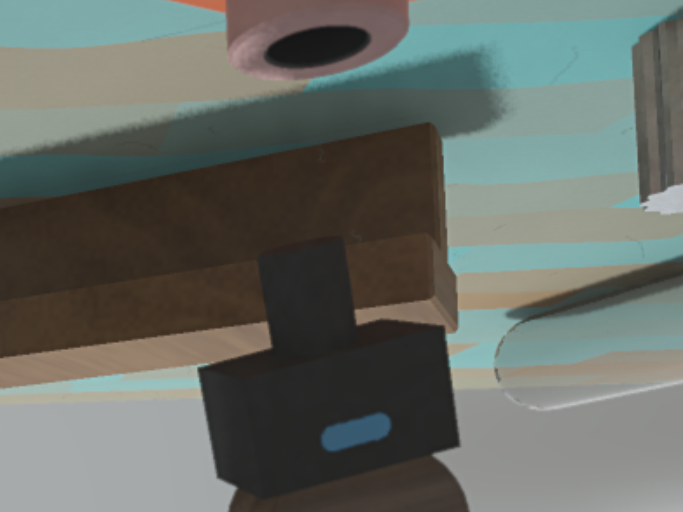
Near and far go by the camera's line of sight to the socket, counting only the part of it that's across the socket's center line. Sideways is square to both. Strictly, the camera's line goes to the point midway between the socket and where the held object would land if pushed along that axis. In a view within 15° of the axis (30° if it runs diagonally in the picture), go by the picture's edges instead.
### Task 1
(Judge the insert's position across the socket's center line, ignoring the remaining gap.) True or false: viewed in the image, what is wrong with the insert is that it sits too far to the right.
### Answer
False

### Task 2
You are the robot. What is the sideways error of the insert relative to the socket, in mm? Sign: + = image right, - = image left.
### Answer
-2.1 mm

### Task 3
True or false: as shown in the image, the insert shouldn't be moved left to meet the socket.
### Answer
True

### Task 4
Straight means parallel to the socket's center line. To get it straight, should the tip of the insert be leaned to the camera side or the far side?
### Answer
Lean it 20° to the far side.

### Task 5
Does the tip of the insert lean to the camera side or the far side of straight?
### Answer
It leans to the camera side, by 20°.

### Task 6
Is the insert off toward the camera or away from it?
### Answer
away

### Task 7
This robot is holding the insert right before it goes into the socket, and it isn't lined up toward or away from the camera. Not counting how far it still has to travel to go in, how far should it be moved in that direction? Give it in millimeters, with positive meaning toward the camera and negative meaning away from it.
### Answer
+12.5 mm

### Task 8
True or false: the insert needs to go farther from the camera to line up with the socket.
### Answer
False

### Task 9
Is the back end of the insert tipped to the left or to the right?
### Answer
right
